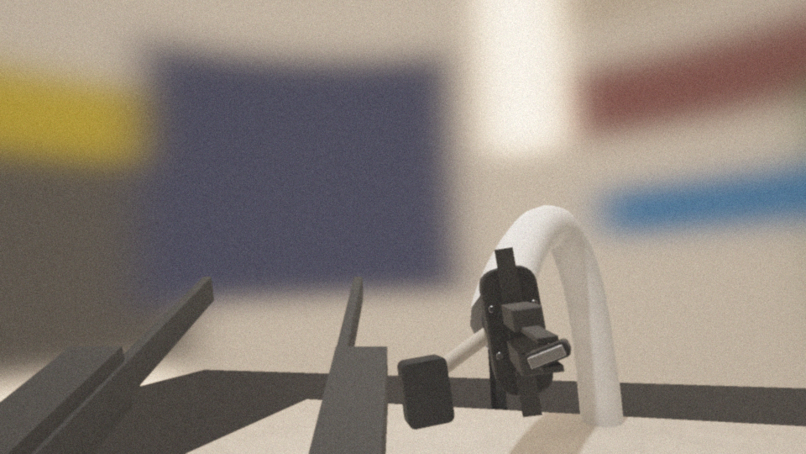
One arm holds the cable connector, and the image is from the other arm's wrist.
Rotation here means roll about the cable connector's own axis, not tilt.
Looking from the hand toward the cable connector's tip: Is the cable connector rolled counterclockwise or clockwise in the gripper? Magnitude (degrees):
16° clockwise
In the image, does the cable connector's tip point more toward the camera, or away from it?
Toward
